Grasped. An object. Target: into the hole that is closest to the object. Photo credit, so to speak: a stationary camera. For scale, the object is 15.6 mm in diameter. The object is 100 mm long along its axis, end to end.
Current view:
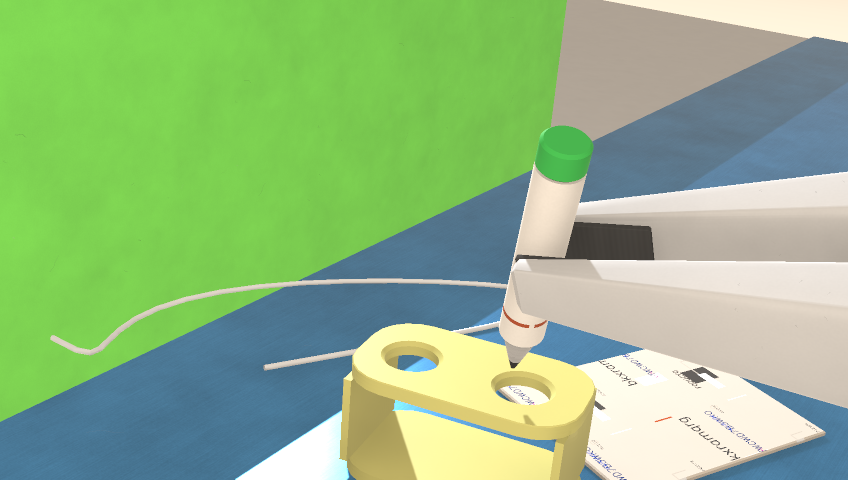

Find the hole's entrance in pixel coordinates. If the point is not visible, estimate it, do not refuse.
(523, 387)
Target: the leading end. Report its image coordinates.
(512, 366)
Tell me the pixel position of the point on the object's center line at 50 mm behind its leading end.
(537, 265)
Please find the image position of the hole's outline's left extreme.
(495, 383)
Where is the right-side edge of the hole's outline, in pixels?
(551, 391)
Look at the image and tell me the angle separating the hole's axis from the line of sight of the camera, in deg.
60°
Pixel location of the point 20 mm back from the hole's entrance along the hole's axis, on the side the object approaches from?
(530, 337)
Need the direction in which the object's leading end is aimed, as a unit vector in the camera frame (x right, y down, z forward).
[-0.10, 0.73, 0.68]
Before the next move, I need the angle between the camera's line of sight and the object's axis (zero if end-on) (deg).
41°
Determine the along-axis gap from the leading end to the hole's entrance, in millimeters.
8.8 mm
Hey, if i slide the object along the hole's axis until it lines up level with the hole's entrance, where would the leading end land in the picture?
(510, 388)
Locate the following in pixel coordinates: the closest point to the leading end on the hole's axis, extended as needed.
(526, 365)
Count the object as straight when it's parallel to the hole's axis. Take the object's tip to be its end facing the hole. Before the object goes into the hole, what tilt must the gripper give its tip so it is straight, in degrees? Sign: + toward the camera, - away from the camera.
+20°
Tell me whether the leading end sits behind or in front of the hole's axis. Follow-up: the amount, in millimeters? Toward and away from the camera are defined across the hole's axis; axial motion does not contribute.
In front, 2.3 mm
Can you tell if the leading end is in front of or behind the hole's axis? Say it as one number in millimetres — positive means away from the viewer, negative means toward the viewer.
-2.3
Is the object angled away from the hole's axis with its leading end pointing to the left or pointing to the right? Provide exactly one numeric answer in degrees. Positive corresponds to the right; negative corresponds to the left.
-4
